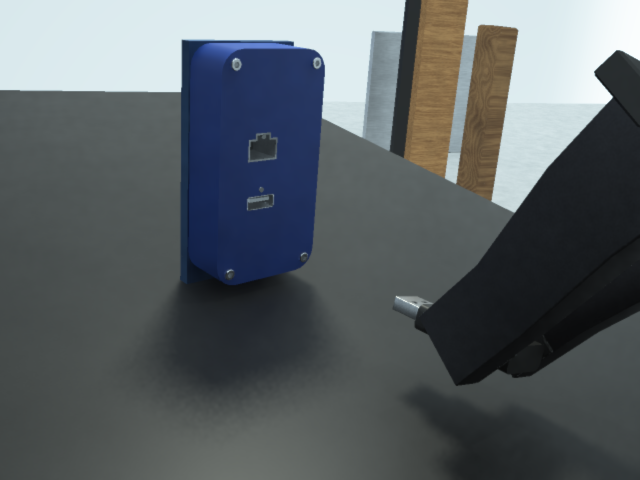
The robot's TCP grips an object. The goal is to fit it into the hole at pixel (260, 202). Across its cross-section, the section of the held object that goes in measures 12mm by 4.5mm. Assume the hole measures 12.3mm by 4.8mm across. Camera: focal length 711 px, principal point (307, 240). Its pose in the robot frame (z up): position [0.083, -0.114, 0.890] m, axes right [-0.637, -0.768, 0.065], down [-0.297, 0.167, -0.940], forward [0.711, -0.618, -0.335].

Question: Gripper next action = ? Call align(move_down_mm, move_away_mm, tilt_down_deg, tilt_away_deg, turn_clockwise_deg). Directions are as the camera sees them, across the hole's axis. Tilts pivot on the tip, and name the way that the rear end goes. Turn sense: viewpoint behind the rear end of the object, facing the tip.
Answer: align(-11.1, -12.7, 1, 0, -14)
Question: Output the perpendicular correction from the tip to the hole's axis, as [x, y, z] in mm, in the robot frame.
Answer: [0.0, 6.0, 15.8]
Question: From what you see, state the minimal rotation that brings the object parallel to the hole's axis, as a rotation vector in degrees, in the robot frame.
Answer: [0, -1, -1]
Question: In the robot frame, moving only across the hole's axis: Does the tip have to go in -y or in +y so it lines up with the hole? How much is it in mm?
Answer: 6.0 mm +y
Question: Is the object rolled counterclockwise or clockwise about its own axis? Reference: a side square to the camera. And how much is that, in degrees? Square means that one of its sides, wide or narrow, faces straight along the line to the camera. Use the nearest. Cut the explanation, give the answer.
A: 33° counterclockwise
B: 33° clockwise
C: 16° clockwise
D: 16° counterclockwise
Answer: D
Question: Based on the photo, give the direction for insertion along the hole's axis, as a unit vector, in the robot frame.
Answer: [1.00, 0.00, 0.00]
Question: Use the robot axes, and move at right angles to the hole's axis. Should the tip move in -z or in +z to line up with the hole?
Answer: +z
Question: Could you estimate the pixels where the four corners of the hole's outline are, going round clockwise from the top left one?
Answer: (248, 198), (273, 194), (272, 205), (247, 210)
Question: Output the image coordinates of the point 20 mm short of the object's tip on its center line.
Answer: (451, 324)
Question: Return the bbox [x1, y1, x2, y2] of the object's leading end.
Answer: [391, 296, 417, 309]
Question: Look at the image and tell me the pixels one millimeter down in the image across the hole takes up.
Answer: 2.5
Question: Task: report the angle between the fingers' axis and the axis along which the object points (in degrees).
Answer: 54
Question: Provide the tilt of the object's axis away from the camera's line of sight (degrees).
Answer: 54
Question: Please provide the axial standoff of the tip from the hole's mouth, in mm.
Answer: 75.3
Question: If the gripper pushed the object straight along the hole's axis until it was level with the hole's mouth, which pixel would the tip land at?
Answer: (270, 237)
